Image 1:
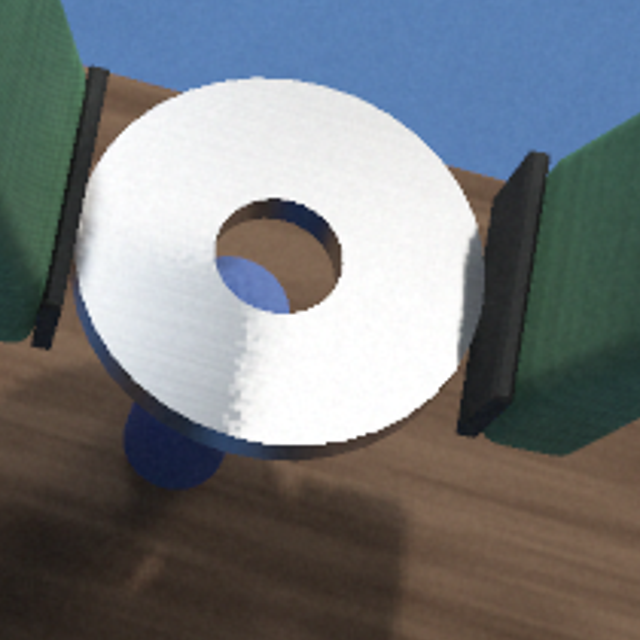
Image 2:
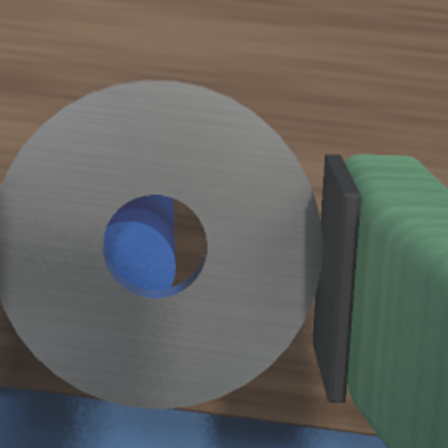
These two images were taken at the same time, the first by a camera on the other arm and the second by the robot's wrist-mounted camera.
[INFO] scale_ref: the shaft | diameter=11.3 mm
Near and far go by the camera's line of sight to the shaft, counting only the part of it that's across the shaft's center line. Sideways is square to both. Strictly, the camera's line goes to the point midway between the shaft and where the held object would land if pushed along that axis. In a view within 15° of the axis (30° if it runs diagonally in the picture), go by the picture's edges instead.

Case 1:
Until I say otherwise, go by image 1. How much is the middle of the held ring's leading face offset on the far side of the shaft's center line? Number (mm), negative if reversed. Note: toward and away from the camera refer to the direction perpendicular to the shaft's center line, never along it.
4.5
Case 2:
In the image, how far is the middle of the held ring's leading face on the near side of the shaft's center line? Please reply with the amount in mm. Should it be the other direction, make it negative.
-4.5
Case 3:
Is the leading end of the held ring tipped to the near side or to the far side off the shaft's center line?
near side
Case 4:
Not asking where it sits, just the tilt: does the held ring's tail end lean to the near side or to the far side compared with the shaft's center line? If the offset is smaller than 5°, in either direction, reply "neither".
neither
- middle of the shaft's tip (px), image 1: [230, 310]
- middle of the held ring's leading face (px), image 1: [270, 275]
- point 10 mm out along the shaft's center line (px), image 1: [246, 273]
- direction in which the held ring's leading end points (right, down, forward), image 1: [0.03, 0.43, 0.90]
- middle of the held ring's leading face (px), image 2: [155, 239]
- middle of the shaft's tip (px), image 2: [129, 266]
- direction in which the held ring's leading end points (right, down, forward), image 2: [0.07, -0.07, 0.99]
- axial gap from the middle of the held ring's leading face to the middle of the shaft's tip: 1.4 mm
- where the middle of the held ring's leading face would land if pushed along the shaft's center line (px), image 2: [155, 236]
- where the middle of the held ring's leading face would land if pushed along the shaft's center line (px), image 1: [268, 280]
